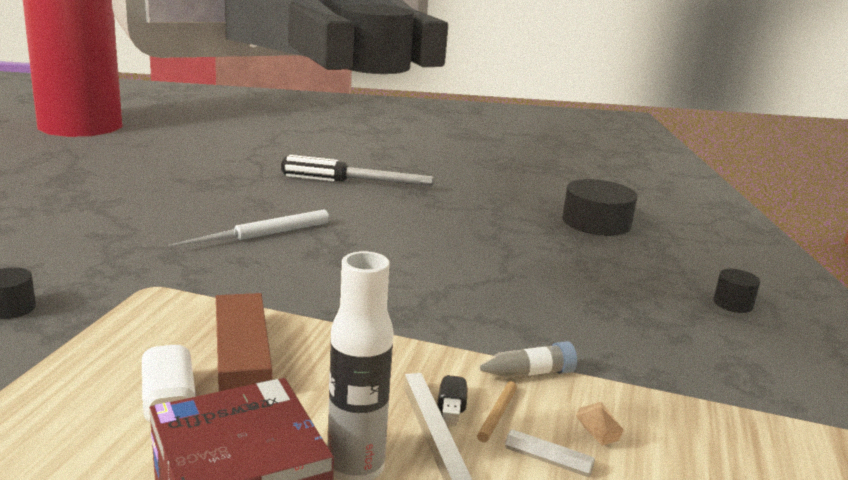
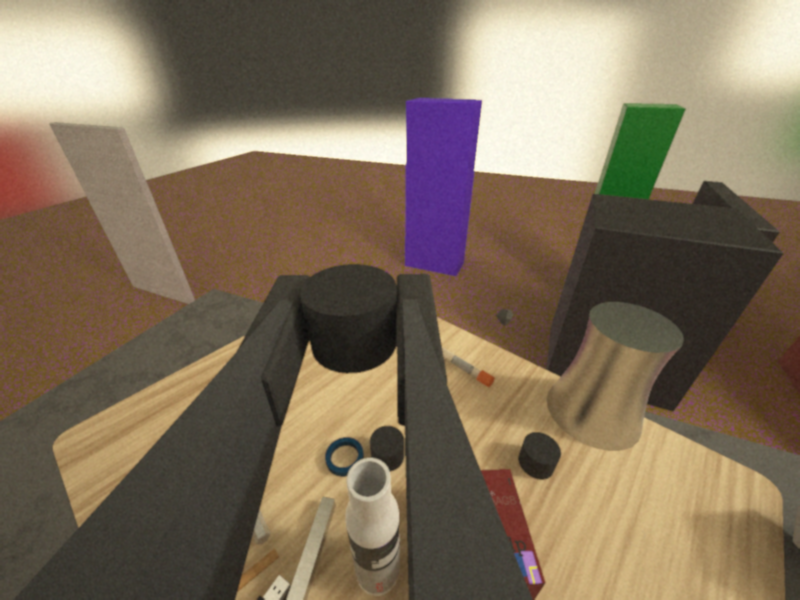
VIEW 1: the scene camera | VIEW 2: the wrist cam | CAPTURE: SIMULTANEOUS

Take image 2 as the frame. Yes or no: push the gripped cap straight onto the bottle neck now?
Yes. It's lined up and straight, so slide it straight on.
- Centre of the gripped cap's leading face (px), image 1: (374, 66)
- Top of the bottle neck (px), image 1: (365, 261)
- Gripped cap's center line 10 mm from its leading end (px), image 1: (376, 38)
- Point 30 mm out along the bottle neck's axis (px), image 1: (369, 190)
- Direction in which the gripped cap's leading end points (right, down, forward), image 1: [-0.07, 0.91, 0.40]
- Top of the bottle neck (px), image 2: (368, 478)
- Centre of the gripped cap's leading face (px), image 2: (354, 342)
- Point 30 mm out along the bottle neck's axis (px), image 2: (364, 436)
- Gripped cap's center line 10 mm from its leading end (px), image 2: (351, 316)
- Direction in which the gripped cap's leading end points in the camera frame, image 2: [0.01, 0.82, 0.57]
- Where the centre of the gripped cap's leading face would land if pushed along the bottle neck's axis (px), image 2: (368, 479)
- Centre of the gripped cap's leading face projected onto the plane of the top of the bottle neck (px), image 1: (365, 260)
